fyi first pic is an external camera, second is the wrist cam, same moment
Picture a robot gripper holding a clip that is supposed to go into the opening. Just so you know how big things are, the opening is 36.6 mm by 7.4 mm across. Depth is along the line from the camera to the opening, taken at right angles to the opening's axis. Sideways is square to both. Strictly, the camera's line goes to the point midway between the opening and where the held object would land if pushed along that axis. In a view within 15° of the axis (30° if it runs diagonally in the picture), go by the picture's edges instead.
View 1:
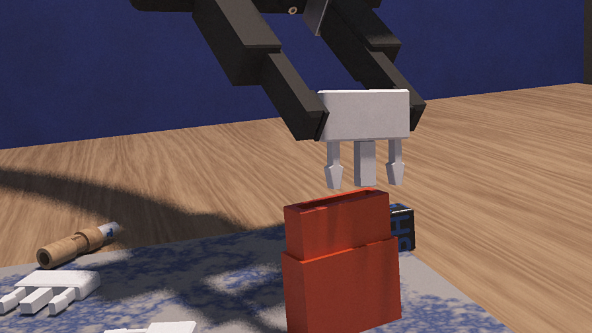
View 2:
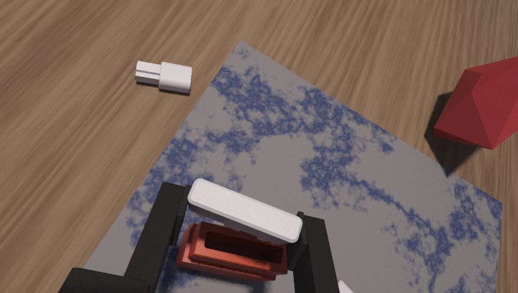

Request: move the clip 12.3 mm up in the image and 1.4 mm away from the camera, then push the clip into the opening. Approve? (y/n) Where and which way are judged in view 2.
No. That move goes the wrong way. Swing the clip's back end 8.8 degrees away from the camera, pivoting on its leading end. Turn it 8.7 degrees counterclockwise, as seen from its back end. Shift the clip 12.3 mm down in the image and 1.4 mm away from the camera. Then slide it straight in.
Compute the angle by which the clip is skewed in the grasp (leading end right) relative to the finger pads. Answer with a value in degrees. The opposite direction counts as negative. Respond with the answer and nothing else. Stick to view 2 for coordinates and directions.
1.9
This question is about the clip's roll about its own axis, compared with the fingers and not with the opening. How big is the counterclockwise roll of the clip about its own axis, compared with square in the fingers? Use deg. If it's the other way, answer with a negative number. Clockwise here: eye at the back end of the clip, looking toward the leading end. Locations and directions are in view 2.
-8.6
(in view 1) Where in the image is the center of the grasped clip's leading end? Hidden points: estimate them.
[365, 186]
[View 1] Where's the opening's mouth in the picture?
[336, 199]
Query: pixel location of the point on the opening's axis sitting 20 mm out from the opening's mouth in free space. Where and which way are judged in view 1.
[333, 152]
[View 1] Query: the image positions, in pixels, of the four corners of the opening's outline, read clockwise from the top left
[294, 206], [367, 189], [377, 192], [303, 209]
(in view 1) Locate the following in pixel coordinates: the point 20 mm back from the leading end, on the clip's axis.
[364, 138]
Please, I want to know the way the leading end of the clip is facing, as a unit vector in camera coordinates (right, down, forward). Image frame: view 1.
[0.02, 1.00, 0.07]
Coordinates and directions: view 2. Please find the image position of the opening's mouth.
[245, 247]
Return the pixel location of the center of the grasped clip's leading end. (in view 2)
[233, 222]
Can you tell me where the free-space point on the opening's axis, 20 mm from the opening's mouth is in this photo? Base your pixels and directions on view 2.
[258, 242]
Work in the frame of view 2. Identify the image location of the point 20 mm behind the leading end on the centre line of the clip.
[239, 216]
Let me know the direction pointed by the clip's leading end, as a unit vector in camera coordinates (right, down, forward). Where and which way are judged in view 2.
[-0.18, 0.31, 0.93]
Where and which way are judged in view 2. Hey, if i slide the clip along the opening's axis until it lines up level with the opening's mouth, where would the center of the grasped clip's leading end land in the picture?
[230, 224]
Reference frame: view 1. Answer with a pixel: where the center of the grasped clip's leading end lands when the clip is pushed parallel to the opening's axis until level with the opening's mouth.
[365, 199]
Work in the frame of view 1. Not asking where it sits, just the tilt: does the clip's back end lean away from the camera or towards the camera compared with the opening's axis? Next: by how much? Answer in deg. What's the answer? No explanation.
8.4 degrees away
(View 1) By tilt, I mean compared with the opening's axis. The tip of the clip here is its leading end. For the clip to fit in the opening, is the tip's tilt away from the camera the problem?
No
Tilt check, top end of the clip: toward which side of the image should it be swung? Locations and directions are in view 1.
Left
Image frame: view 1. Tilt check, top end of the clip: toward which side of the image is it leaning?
Right
